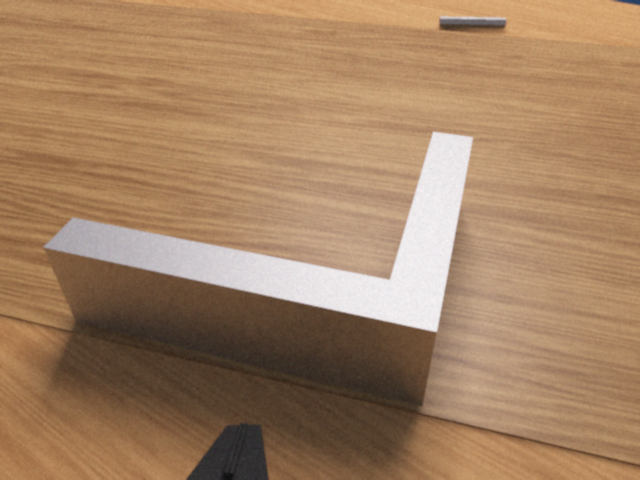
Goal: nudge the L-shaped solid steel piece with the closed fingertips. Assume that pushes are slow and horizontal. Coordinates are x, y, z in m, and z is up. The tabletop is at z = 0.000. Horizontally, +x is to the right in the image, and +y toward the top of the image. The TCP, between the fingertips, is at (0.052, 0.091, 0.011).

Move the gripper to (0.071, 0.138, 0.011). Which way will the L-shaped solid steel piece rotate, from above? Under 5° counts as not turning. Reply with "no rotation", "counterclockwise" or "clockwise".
no rotation

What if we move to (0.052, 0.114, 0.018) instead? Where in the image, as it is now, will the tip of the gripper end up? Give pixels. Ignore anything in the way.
(250, 344)
